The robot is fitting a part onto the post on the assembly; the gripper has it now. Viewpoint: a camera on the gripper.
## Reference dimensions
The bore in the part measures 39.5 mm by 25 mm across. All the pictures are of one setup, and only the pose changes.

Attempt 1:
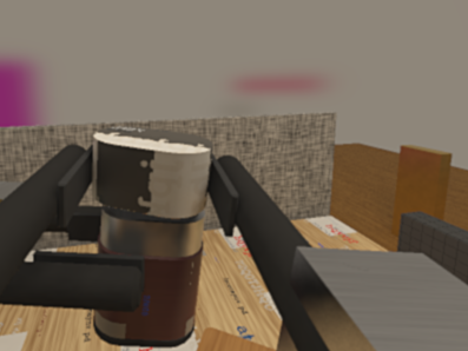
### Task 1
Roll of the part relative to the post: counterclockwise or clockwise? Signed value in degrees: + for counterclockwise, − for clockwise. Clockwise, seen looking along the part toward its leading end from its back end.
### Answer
-14
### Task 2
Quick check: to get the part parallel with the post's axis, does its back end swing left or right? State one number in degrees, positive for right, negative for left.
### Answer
0
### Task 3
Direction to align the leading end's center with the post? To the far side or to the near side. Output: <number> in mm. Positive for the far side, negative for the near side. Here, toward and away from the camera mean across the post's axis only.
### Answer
-0.7
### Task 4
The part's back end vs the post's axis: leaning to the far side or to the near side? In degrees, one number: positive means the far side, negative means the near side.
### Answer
-3

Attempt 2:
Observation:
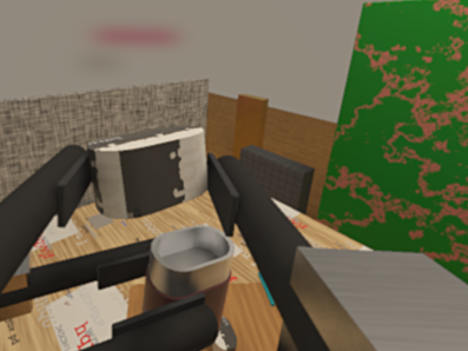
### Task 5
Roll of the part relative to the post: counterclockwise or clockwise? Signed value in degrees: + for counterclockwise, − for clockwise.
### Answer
3
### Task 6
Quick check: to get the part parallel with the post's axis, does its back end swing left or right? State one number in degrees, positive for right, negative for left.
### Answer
13
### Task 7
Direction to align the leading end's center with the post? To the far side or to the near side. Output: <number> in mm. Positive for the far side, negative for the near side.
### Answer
12.3
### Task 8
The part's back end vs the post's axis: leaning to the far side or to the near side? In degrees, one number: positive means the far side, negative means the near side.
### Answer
6

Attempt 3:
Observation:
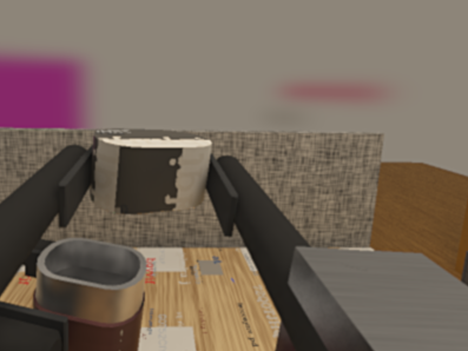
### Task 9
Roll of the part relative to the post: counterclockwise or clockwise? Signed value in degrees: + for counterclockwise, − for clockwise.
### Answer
31
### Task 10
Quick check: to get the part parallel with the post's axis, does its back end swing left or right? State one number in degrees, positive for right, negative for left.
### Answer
1
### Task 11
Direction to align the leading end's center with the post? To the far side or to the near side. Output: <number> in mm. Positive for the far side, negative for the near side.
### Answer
-6.6
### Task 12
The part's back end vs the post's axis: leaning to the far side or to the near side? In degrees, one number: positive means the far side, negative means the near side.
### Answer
0
